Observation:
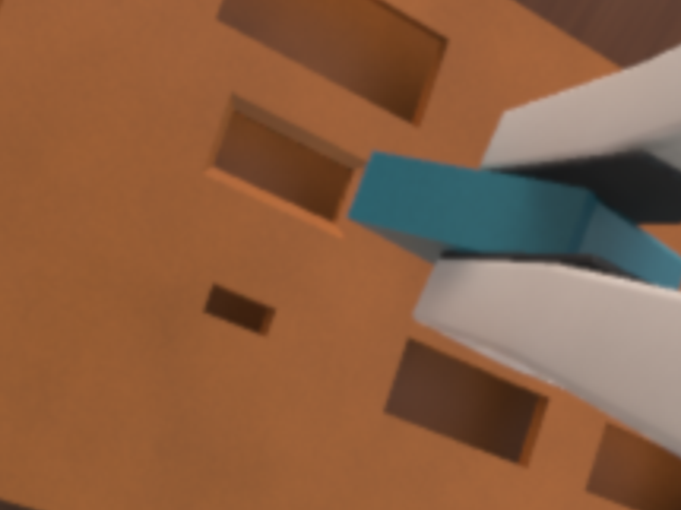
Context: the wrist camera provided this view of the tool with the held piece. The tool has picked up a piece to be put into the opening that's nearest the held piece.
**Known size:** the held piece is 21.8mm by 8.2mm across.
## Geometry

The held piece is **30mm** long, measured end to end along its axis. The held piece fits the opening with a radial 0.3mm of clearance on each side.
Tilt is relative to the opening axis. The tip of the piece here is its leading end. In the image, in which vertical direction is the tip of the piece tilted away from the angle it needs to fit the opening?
Up

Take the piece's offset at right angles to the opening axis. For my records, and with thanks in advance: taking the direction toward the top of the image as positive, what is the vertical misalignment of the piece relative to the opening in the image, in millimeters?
-7 mm

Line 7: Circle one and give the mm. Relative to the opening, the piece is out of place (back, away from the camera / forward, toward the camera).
Forward, toward the camera, 3 mm

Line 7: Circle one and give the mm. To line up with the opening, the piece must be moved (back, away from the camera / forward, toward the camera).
Back, away from the camera, 3 mm

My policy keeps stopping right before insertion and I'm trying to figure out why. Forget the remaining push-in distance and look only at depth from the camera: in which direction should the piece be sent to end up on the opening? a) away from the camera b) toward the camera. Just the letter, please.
a

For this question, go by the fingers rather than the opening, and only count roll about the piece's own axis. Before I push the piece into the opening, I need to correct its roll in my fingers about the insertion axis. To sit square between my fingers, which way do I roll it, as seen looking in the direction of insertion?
Clockwise

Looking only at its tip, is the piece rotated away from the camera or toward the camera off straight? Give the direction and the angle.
Toward the camera, 12°

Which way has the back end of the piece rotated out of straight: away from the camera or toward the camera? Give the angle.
Away from the camera, 12°
